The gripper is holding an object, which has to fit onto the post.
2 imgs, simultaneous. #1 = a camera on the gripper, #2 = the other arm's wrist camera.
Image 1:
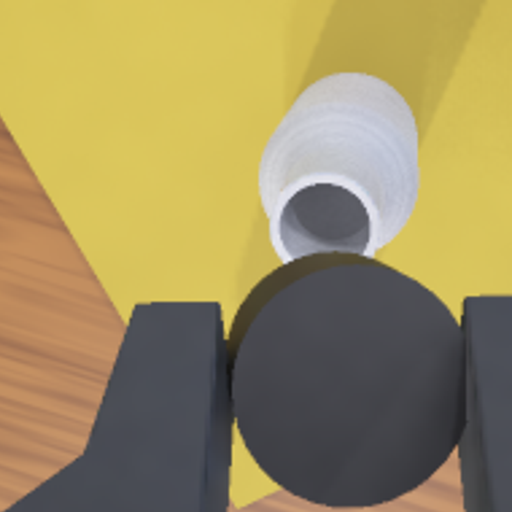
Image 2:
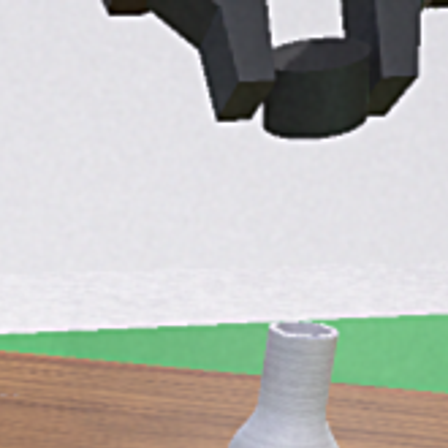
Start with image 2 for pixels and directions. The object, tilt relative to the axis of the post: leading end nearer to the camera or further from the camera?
further

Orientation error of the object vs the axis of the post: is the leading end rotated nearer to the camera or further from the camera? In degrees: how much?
14° further

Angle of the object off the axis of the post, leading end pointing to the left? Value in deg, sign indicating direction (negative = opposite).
-8

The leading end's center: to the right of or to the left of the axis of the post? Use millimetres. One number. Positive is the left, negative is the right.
4

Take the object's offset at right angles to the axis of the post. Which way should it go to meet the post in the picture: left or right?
Right

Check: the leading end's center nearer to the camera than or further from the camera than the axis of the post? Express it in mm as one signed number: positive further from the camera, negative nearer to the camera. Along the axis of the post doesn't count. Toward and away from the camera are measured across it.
1

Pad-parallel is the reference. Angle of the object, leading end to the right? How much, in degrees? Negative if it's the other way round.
9
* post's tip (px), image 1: (324, 228)
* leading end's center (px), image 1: (332, 358)
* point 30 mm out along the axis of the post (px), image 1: (299, 314)
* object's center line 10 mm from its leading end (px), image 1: (352, 383)
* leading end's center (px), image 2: (314, 122)
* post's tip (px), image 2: (303, 328)
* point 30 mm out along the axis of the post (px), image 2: (330, 158)
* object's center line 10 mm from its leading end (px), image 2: (315, 61)
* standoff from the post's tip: 36 mm
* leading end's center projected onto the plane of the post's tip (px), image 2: (283, 326)
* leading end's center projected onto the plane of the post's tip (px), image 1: (353, 243)

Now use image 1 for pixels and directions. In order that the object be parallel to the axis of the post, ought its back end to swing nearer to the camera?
no

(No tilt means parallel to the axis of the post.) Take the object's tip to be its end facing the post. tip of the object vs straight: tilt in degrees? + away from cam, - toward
+13°

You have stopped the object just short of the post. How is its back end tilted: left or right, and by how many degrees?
Right, 9°
